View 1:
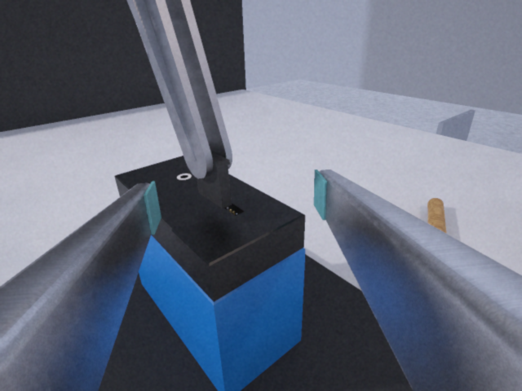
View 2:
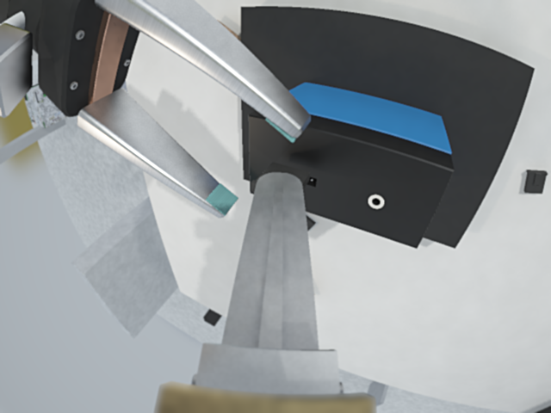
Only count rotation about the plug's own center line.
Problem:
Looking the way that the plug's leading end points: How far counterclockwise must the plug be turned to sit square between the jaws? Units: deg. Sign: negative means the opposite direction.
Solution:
0
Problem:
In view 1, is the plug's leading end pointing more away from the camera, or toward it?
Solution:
away
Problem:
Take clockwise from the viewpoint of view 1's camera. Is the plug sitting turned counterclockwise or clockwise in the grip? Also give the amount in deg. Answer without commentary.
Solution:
0 degrees
